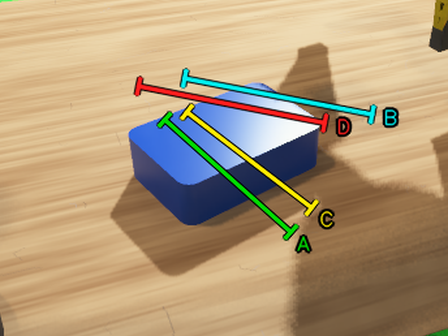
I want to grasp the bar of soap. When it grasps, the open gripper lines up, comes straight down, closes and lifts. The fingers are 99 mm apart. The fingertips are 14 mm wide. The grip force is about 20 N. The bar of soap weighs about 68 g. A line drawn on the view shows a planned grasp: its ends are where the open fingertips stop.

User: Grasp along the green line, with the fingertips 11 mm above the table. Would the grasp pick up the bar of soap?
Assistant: Yes
